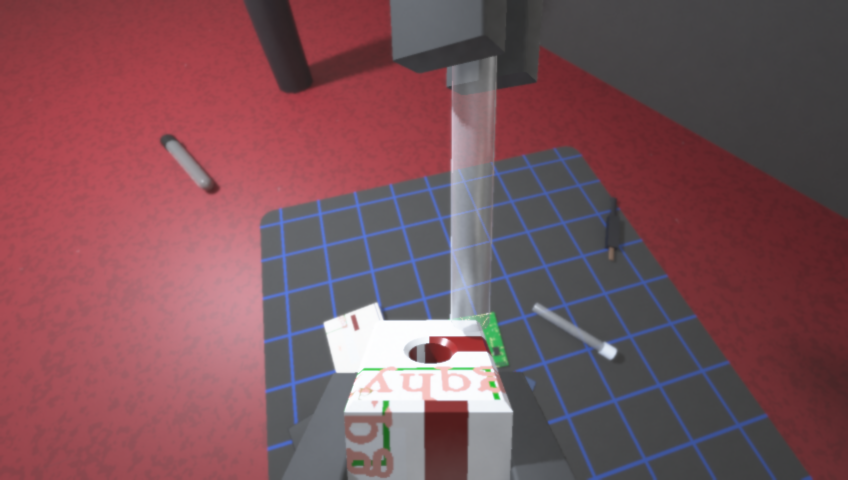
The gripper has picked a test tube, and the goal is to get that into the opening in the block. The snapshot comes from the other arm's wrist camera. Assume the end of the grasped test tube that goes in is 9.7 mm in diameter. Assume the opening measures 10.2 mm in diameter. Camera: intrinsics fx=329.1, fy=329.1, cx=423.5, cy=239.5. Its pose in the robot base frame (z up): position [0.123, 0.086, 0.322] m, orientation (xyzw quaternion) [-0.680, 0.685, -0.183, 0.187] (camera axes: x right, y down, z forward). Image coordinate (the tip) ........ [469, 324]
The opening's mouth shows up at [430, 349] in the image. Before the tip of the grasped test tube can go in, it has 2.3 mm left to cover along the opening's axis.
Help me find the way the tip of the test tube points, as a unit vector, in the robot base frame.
[-0.76, 0.00, -0.65]
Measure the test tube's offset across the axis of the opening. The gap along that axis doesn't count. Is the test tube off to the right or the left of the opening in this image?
The right
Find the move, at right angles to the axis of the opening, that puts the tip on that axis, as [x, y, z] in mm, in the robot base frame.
[-5.3, 10.1, 6.1]
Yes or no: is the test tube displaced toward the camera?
No
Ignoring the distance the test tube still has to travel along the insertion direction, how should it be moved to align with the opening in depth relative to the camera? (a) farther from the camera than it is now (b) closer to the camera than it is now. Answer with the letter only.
b
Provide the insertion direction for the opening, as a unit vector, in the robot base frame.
[-0.76, 0.00, -0.65]
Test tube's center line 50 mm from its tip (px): [473, 116]
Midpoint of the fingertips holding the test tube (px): [471, 72]
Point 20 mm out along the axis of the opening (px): [429, 264]
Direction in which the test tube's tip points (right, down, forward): [0.01, 0.98, 0.18]
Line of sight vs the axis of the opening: 61 degrees
